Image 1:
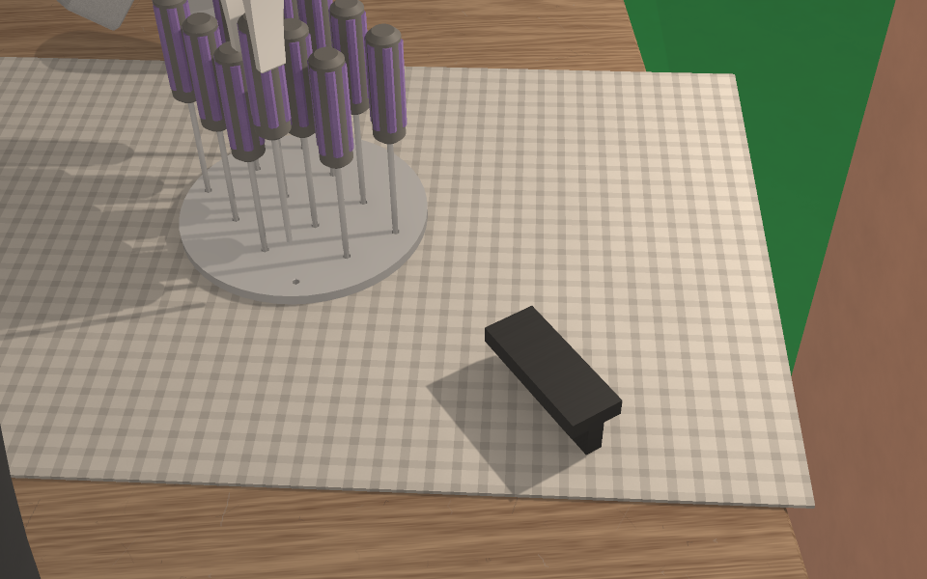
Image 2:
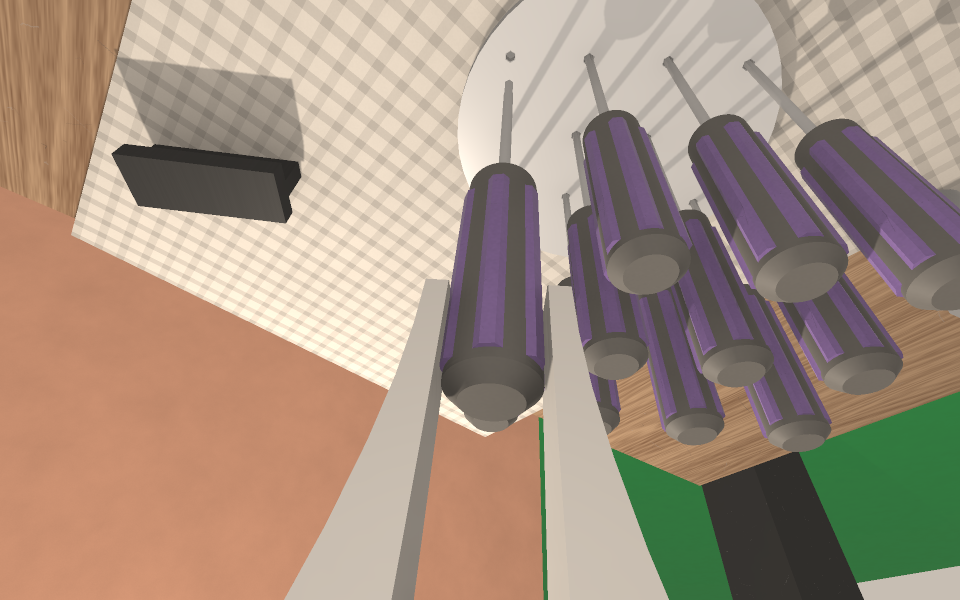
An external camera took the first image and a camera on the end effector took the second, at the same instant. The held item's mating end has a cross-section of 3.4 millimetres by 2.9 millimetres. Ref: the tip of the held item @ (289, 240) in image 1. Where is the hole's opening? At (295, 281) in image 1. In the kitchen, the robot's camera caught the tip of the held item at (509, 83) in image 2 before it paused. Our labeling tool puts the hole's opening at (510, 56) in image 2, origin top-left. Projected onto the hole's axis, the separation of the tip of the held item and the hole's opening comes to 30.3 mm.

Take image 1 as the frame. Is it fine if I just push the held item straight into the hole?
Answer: Yes. It's lined up and straight, so push it straight in.
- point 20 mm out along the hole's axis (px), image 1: (291, 254)
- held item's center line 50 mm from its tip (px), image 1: (278, 167)
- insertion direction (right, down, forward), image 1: [0.01, 0.71, 0.70]
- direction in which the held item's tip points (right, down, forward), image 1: [0.01, 0.71, 0.70]
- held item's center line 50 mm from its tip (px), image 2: (505, 148)
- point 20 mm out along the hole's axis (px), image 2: (509, 74)
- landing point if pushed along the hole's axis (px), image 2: (510, 56)
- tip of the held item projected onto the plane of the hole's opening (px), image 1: (295, 281)
